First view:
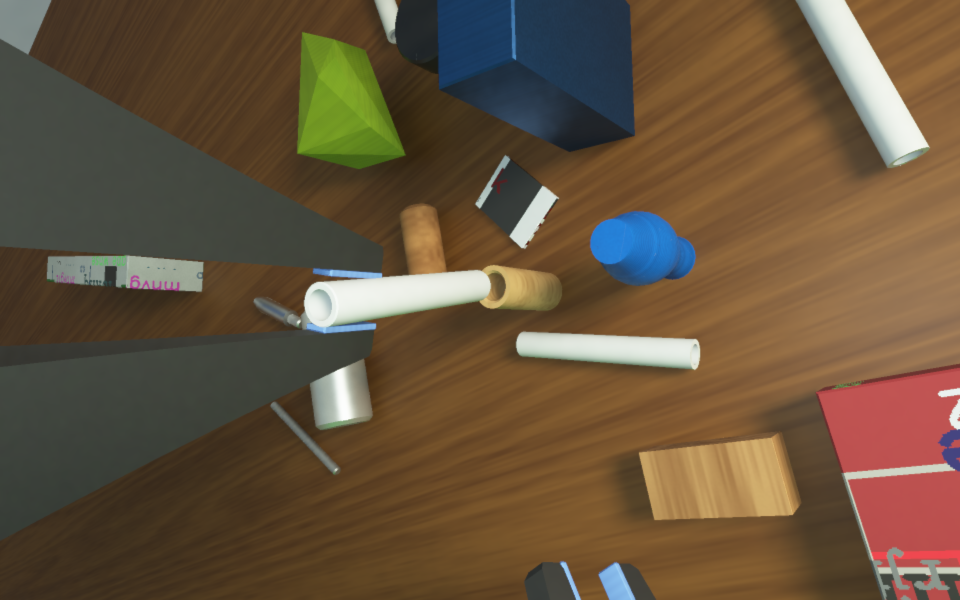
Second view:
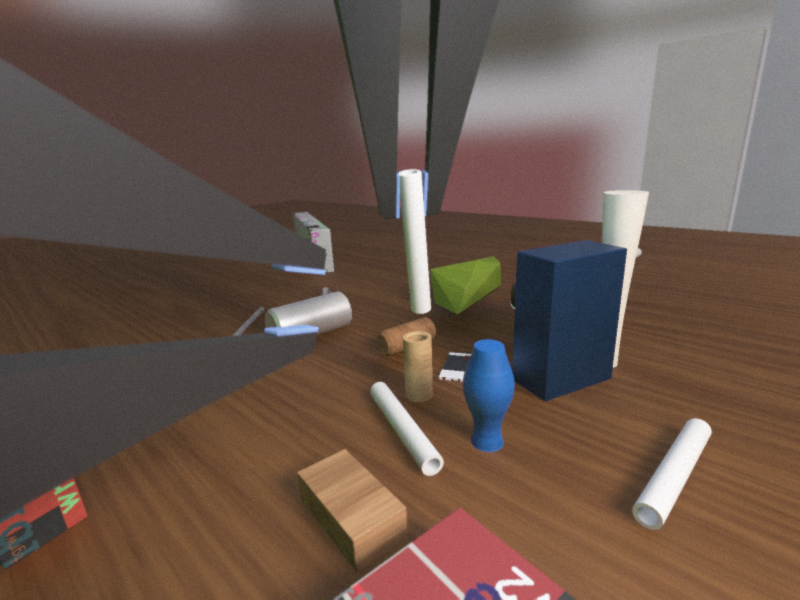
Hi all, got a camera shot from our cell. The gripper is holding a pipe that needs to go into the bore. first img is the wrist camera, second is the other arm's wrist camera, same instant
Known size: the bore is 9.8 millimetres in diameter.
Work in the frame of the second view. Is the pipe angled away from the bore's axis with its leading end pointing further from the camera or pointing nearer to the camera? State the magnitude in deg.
further, 11.0°

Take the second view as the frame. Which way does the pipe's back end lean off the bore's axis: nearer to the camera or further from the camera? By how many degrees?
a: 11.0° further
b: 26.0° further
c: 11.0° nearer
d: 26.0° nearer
c

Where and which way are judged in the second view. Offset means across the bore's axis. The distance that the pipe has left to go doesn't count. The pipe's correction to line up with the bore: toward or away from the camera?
Away

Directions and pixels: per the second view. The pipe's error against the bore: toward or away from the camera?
Toward

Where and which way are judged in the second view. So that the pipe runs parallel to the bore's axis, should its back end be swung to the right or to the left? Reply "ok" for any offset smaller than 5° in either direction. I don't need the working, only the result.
ok

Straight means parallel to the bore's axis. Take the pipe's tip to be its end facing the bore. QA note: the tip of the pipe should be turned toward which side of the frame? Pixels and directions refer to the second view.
Left
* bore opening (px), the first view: [492, 286]
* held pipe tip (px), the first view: [476, 285]
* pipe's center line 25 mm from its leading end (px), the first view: [430, 291]
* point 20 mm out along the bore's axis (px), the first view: [453, 283]
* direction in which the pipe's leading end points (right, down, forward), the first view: [0.49, -0.08, 0.87]
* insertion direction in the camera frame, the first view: [0.62, 0.04, 0.78]
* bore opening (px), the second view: [417, 336]
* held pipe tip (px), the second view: [421, 308]
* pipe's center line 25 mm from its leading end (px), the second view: [417, 261]
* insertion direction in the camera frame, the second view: [0.05, 0.94, 0.32]
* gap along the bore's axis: 18.2 mm
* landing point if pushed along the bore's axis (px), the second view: [422, 342]
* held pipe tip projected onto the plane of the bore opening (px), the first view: [511, 288]

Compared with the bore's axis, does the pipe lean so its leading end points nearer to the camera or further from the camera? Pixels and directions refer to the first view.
further

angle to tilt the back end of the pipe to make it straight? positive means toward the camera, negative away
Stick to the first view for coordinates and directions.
-9.6°
